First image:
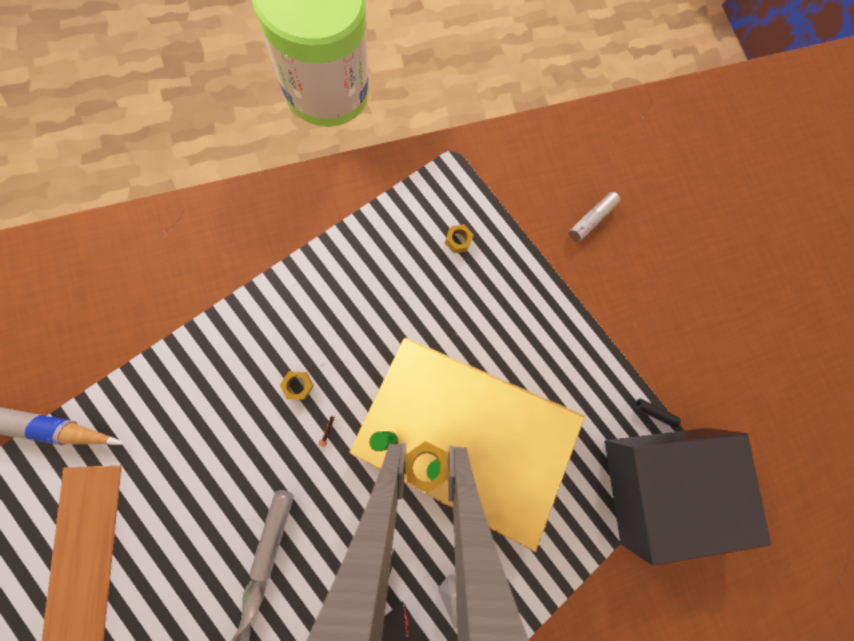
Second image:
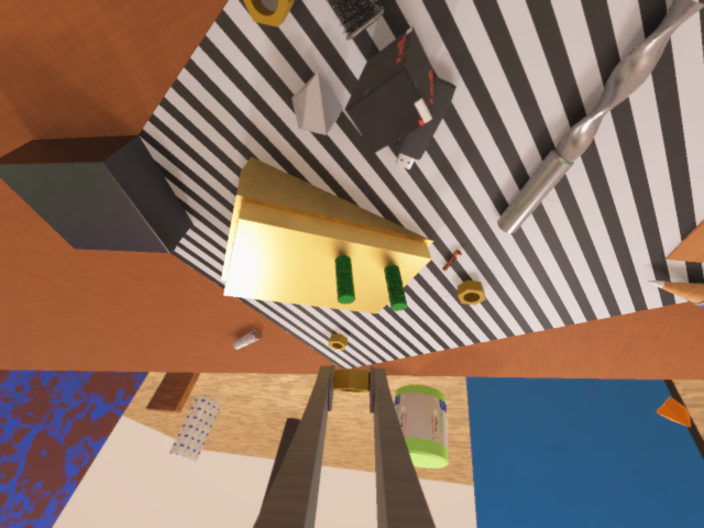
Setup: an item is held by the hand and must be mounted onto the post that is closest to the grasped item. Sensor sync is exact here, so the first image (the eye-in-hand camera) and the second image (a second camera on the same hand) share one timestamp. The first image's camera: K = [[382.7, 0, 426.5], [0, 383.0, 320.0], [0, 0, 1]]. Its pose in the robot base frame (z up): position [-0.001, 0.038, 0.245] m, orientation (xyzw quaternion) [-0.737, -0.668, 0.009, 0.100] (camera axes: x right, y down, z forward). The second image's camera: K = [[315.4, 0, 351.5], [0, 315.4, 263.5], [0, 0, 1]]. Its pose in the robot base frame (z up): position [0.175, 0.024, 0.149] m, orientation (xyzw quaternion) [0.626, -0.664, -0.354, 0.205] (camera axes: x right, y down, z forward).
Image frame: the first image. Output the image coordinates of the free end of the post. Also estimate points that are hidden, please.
(436, 471)
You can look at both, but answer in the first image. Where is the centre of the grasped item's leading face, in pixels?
(426, 467)
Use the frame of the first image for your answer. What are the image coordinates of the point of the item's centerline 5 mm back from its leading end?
(426, 466)
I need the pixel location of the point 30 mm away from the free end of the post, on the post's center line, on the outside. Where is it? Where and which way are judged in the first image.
(428, 478)
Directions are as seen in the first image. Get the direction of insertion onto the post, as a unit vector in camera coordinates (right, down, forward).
[0.13, 0.27, 0.95]
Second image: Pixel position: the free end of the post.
(346, 300)
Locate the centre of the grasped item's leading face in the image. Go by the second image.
(352, 371)
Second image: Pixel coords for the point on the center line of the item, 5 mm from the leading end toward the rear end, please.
(351, 382)
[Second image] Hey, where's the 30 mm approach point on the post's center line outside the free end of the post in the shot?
(351, 355)
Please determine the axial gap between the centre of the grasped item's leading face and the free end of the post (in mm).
35.9
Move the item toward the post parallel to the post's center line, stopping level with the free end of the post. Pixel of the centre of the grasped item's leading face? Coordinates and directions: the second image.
(346, 304)
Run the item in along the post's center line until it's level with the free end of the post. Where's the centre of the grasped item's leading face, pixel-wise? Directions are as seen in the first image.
(436, 461)
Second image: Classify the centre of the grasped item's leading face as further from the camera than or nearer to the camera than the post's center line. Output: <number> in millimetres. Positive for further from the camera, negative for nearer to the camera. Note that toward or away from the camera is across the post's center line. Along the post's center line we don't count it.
4.7
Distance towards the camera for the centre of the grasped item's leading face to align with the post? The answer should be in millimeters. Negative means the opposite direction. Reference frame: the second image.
4.7
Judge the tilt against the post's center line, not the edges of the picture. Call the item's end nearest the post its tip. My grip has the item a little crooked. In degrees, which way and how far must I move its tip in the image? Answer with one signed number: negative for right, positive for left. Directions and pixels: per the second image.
8°
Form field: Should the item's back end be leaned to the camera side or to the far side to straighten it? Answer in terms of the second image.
The back end should be leaned 9° to the camera side.
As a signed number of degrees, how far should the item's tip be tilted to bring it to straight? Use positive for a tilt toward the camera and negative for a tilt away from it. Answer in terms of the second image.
-9°
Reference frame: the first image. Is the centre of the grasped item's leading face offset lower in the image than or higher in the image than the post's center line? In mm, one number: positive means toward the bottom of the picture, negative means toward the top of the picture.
-4.7
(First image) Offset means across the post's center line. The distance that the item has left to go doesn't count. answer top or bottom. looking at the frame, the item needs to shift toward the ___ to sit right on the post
bottom
